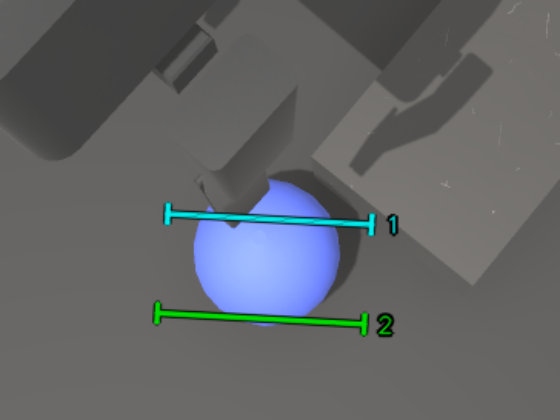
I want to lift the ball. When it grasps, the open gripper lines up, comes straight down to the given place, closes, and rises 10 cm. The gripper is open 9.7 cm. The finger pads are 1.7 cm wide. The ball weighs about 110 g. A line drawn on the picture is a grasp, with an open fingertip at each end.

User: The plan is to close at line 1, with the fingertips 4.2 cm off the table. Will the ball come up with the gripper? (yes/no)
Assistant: yes
